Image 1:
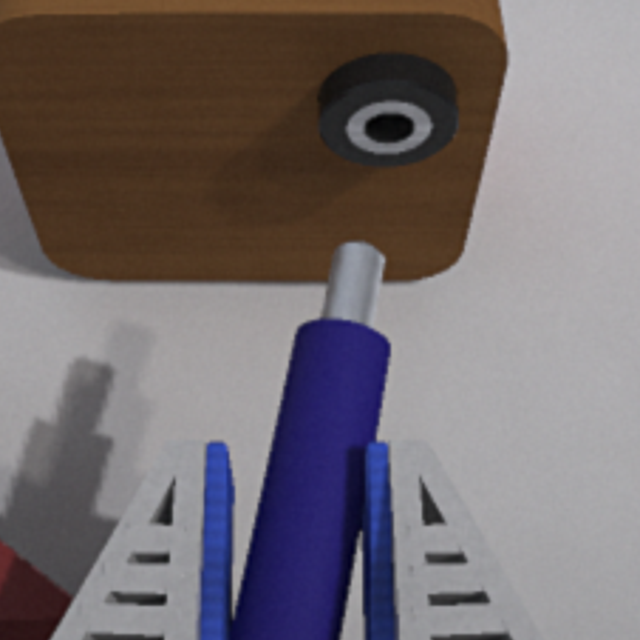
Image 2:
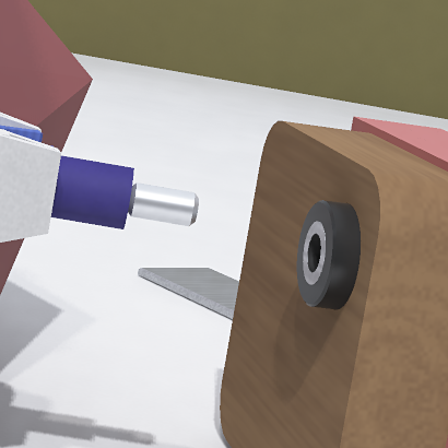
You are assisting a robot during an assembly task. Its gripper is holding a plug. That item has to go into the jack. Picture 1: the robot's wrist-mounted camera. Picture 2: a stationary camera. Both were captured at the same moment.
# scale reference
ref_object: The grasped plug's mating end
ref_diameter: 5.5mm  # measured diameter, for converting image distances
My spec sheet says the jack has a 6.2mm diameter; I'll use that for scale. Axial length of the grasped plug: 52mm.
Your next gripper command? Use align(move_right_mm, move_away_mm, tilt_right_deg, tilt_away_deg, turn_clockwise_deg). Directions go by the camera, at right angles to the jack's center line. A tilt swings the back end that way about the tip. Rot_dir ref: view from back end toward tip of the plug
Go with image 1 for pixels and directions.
align(3.9, 4.0, 11, 2, 0)
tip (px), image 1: [360, 250]
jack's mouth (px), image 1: [389, 128]
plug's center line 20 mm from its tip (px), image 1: [327, 423]
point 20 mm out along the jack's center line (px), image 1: [397, 275]
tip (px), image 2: [196, 210]
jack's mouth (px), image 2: [314, 252]
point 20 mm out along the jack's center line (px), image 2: [194, 238]
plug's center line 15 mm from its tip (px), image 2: [103, 194]
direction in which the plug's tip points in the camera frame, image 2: [0.98, 0.17, 0.03]
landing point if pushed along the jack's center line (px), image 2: [310, 224]
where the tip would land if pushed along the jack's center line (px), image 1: [354, 108]
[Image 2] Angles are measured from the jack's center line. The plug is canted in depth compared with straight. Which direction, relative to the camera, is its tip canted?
Toward the camera
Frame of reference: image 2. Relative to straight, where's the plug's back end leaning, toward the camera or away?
It's leaning away from the camera.
